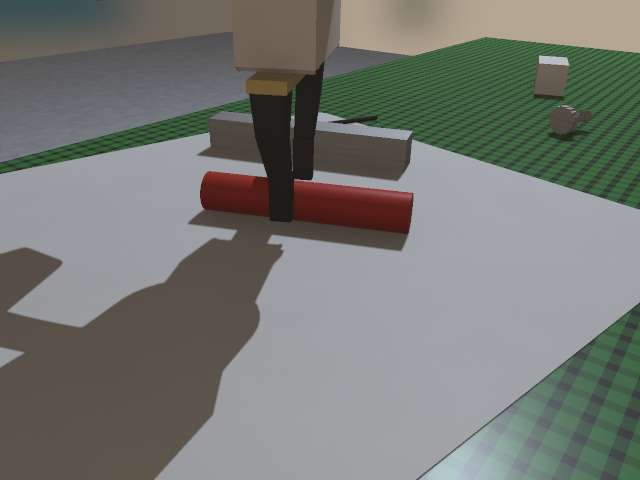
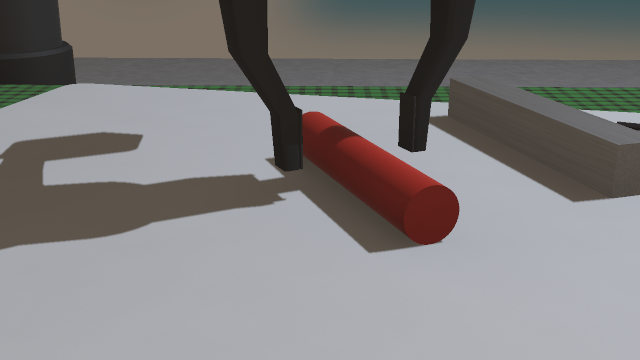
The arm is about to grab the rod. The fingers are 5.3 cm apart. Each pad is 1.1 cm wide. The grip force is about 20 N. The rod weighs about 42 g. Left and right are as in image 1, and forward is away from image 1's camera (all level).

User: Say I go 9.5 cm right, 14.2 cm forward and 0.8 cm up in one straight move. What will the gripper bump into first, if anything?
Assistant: The rod
